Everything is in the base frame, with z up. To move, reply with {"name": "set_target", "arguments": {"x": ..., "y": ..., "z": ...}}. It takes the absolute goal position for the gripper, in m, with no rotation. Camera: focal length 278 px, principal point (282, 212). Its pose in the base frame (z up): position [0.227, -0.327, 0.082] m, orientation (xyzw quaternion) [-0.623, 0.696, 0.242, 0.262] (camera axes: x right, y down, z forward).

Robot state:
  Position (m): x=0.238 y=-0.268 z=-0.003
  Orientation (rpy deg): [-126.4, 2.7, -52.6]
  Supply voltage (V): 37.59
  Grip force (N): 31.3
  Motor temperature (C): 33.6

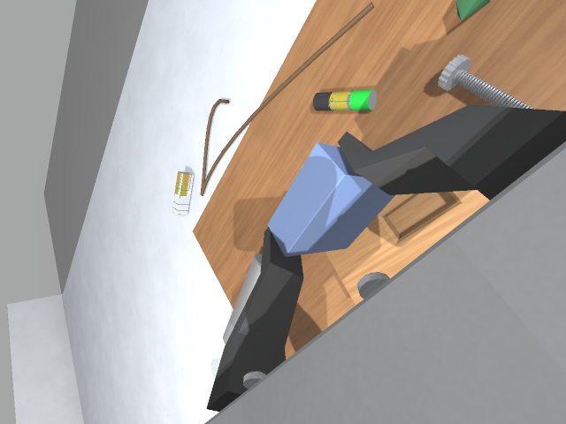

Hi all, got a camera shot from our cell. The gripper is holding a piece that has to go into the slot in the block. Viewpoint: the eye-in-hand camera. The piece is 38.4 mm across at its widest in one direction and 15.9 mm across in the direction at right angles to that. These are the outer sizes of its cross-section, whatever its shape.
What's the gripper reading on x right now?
0.238 m

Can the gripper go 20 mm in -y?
{"name": "set_target", "arguments": {"x": 0.238, "y": -0.288, "z": -0.003}}

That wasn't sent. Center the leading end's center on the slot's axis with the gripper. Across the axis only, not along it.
{"name": "set_target", "arguments": {"x": 0.236, "y": -0.267, "z": -0.003}}

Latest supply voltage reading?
37.59 V
